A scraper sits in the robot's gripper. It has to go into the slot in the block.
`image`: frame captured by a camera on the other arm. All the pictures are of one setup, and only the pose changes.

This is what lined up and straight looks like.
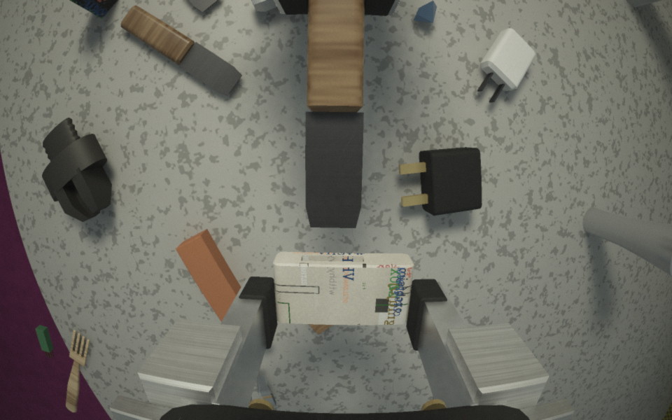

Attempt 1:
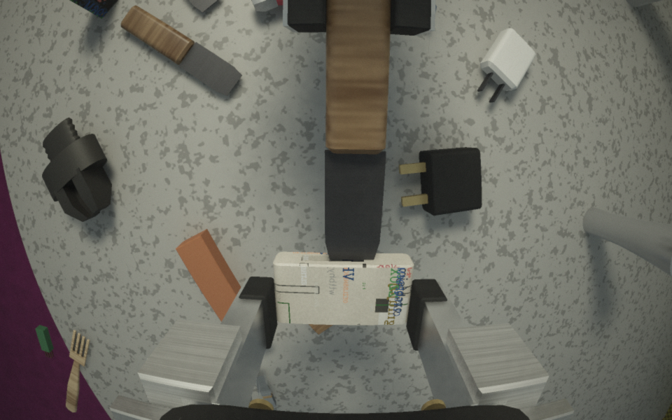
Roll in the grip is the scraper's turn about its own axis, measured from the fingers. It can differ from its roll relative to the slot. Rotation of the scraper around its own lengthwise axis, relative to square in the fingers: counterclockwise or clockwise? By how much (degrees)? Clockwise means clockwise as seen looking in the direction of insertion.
0°
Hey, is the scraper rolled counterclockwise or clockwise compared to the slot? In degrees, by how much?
1° clockwise
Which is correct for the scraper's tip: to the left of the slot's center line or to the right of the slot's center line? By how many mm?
7.3 mm right
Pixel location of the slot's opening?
(332, 258)
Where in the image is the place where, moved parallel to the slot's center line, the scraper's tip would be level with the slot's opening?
(351, 259)

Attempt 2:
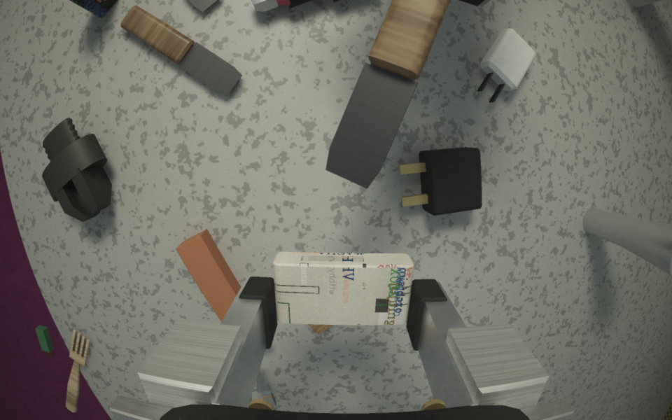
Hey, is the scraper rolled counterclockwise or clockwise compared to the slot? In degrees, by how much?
16° clockwise
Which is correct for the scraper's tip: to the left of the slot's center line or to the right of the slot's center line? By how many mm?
4.5 mm right
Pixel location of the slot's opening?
(332, 258)
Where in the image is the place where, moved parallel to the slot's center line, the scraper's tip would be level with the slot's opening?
(344, 256)

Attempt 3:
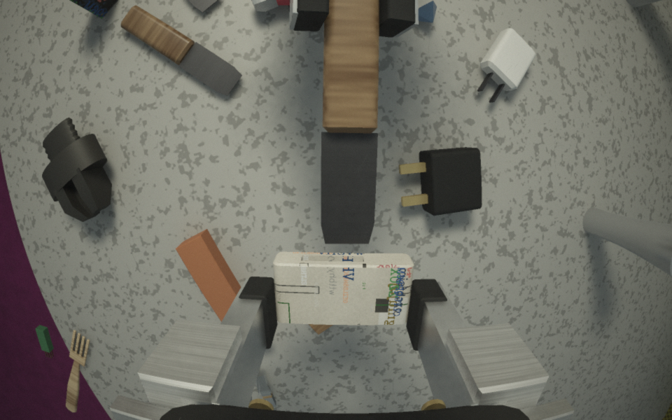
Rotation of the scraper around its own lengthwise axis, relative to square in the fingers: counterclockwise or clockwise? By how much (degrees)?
9° clockwise
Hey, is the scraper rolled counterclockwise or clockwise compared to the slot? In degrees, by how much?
3° counterclockwise
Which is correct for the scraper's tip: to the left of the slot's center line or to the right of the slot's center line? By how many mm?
5.4 mm right
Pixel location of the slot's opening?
(332, 258)
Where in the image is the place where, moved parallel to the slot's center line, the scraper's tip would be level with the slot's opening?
(346, 256)

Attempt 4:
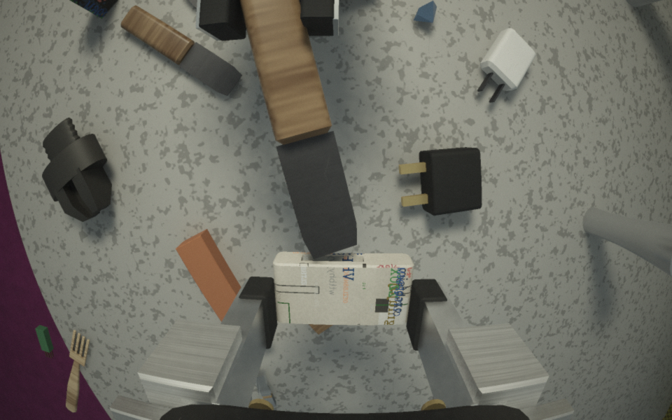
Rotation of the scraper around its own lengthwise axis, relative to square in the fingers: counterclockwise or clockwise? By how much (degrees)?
15° counterclockwise
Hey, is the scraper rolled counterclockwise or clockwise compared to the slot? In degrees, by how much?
15° counterclockwise
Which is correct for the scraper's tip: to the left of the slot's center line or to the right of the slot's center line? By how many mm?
1.0 mm right
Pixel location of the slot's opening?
(332, 258)
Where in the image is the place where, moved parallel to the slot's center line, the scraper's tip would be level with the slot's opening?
(335, 263)

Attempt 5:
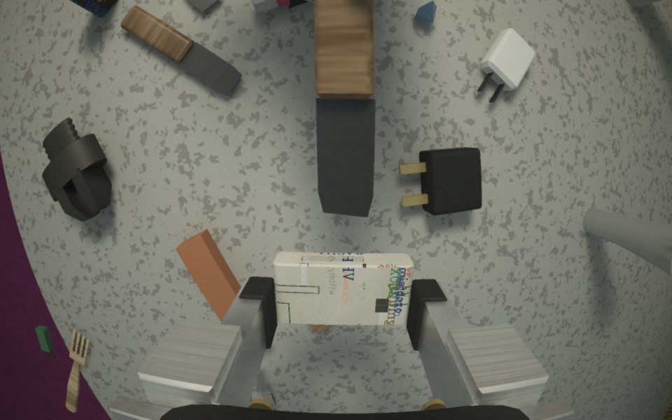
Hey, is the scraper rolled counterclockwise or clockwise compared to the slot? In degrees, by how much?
16° clockwise
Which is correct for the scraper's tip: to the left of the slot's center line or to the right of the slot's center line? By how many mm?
4.4 mm right
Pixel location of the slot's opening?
(332, 258)
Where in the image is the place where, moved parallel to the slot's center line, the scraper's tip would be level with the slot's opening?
(344, 258)

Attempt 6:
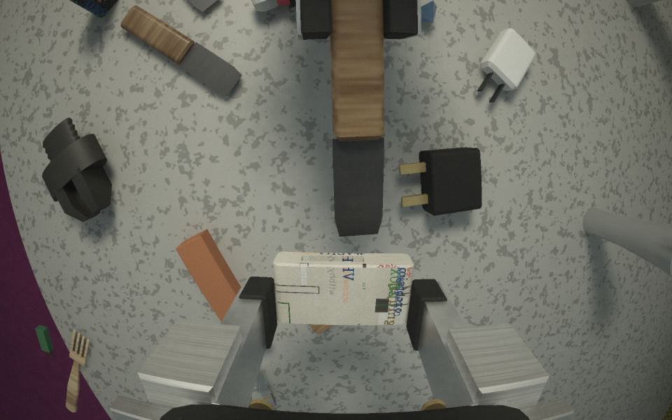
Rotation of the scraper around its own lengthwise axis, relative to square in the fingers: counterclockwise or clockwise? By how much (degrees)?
0°
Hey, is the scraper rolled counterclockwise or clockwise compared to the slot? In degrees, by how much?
5° counterclockwise
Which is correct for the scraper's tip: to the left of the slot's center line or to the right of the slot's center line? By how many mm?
10.3 mm right
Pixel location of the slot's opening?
(332, 258)
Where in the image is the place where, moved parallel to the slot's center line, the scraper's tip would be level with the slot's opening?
(358, 241)

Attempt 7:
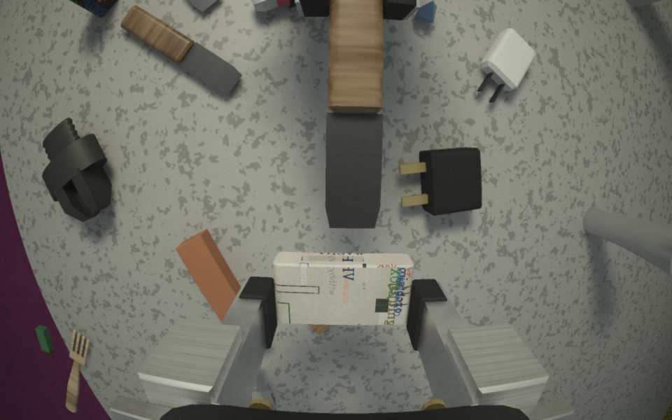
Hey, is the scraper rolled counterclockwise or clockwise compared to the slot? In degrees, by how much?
2° counterclockwise
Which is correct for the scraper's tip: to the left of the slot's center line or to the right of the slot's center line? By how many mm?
7.1 mm right
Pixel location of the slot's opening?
(332, 258)
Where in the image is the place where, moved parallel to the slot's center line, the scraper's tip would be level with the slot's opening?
(351, 258)
